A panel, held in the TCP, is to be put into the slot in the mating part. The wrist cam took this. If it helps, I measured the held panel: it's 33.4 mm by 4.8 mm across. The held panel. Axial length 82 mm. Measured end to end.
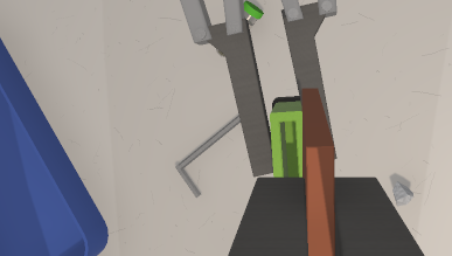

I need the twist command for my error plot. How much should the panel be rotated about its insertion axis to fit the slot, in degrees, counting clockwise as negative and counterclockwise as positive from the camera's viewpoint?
3.7°
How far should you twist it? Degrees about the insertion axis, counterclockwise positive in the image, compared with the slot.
+3.7
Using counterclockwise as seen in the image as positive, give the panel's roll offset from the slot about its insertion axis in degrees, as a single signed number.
-3.7
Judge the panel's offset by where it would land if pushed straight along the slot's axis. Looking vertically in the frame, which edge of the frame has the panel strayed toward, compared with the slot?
The top edge
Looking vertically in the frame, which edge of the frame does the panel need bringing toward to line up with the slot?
The bottom edge
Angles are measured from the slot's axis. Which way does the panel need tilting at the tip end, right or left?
Right
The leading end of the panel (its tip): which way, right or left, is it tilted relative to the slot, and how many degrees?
Left, 1.6°
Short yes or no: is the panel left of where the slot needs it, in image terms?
No
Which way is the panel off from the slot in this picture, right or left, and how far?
Right, 8 mm
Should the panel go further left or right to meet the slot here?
left
